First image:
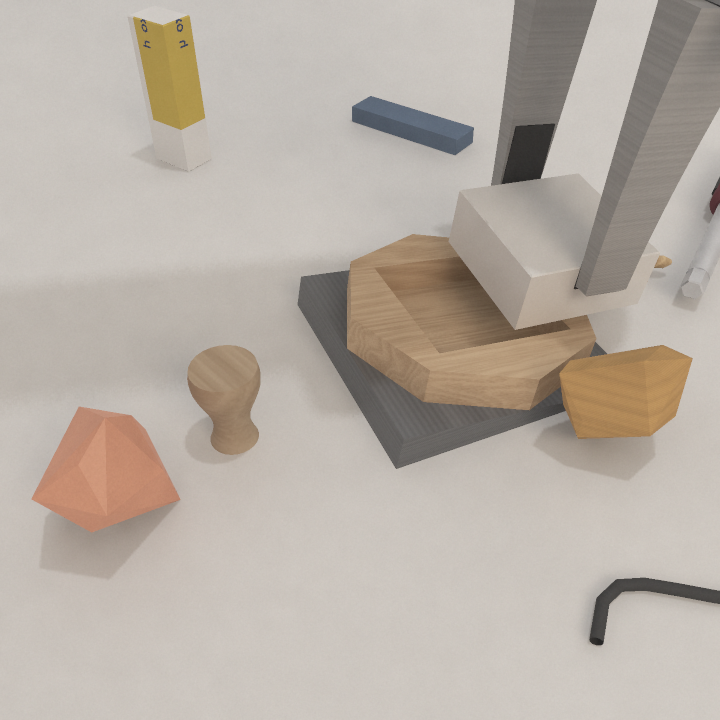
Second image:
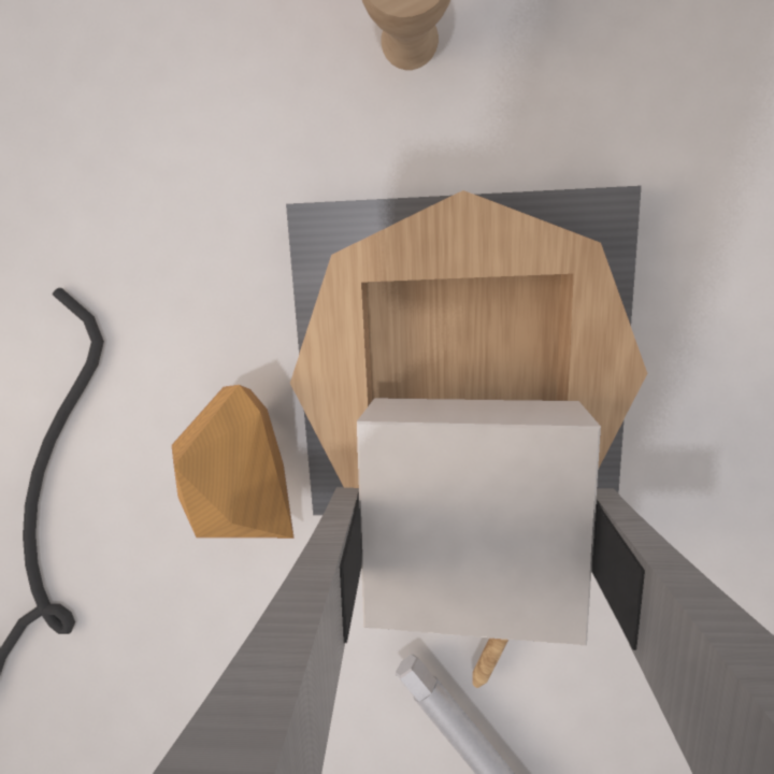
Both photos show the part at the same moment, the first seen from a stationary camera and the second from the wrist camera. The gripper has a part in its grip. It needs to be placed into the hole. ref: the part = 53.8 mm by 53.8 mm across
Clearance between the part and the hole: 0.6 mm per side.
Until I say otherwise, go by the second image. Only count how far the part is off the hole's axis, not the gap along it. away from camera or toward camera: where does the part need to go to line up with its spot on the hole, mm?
toward camera, 31 mm
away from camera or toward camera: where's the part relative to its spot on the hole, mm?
away from camera, 31 mm
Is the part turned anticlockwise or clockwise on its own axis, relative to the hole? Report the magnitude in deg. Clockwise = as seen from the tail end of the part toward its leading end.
Clockwise, 1 degree
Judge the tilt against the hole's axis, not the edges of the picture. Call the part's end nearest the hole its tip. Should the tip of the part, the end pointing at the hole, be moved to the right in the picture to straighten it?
No
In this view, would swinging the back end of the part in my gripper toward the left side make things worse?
Yes
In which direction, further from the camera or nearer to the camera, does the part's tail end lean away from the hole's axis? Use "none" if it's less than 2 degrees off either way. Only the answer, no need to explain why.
Nearer
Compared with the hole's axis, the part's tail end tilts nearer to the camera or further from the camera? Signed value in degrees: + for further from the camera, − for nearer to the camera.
-4
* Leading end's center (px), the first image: x=540, y=272
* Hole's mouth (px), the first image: x=469, y=297
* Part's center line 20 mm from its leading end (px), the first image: x=553, y=230
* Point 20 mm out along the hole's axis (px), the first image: x=480, y=252
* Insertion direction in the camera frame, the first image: [-0.11, 0.77, 0.62]
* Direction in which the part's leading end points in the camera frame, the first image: [-0.10, 0.71, 0.70]
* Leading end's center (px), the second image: x=472, y=493
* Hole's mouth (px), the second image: x=466, y=380
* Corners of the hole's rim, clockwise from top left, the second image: x=361, y=282, x=573, y=273, x=564, y=471, x=371, y=474
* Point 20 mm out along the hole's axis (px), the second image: x=473, y=400
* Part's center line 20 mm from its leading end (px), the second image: x=472, y=526
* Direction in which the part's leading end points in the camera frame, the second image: [0.15, -0.20, 0.97]
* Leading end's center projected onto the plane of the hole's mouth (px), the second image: x=470, y=484
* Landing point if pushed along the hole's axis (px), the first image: x=536, y=285
